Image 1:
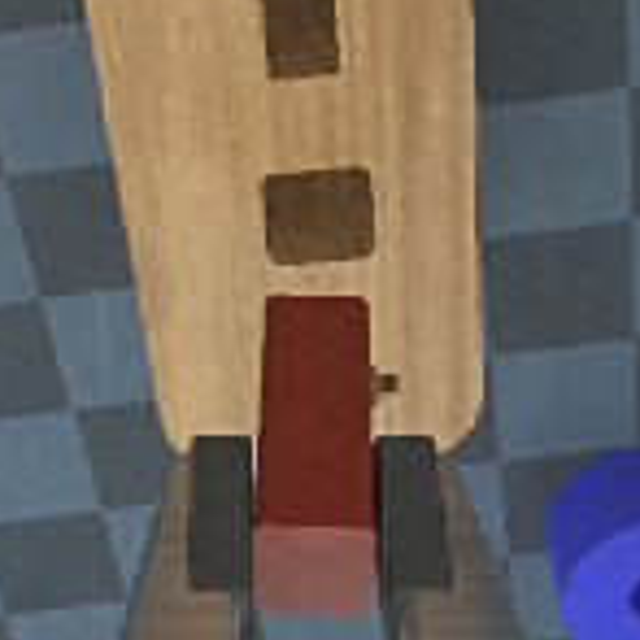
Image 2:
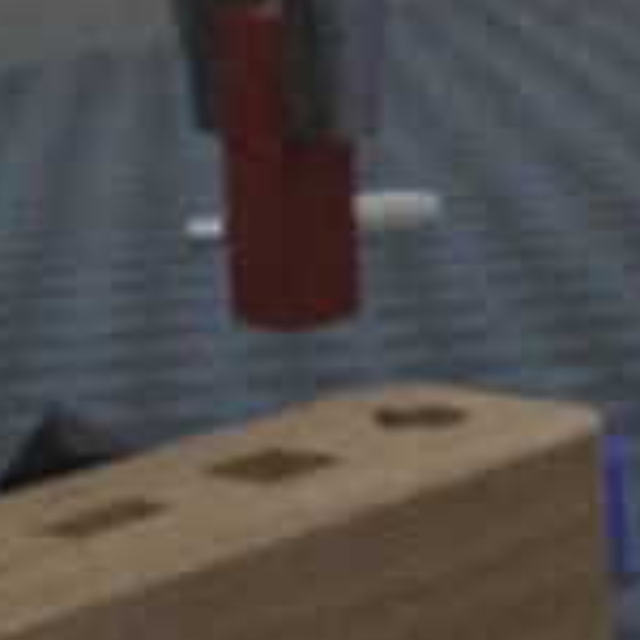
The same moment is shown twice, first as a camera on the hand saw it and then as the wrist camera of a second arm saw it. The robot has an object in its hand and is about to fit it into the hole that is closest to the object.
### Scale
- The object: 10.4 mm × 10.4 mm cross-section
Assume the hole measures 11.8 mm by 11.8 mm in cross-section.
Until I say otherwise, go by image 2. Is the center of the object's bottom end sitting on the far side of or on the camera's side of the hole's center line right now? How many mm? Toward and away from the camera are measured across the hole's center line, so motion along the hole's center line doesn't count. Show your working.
Image 2: leading end at (296, 317), hole at (271, 465)
Image 1: leading end at (315, 337), hole at (318, 217)
Let g be the gap along the axis, d the offset away from image 2's camera, and s the offset to the right in image 2
s ≈ 3.9 mm
In image 2 it looks 15.3 mm out along the axis: 0.97 g + 0.24 d = 15.3
In image 1 it looks -1.2 mm across the axis (right is positive): 0.74 d - 0.67 s = -1.2
Solving: g = 15.3 mm, d = 1.9 mm
Answer: Far side, 1.9 mm

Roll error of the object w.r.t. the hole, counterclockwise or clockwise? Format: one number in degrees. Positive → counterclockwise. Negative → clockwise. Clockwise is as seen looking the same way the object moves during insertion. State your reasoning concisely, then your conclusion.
Across its leading end, its midline runs from (257, 326) to (334, 309)
Matched to the hole, that would run from (260, 327) to (330, 308)
So it's rolled about 6° clockwise
Answer: -6
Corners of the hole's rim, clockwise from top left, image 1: (257, 175), (370, 164), (377, 257), (268, 267)
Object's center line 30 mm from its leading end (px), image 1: (313, 549)
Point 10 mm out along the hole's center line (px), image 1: (322, 272)
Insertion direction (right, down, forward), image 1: [0.00, -0.62, 0.78]
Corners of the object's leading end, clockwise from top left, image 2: (227, 318), (304, 302), (365, 316), (287, 334)
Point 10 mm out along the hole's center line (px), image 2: (263, 373)
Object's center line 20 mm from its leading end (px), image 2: (287, 129)
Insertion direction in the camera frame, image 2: [0.07, 0.97, 0.25]
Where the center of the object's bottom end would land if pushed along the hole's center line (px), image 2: (307, 458)
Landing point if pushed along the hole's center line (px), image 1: (309, 250)

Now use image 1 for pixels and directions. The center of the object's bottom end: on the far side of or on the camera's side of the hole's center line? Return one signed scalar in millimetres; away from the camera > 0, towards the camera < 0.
4.2

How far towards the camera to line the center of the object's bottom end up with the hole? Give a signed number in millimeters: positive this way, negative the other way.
4.2
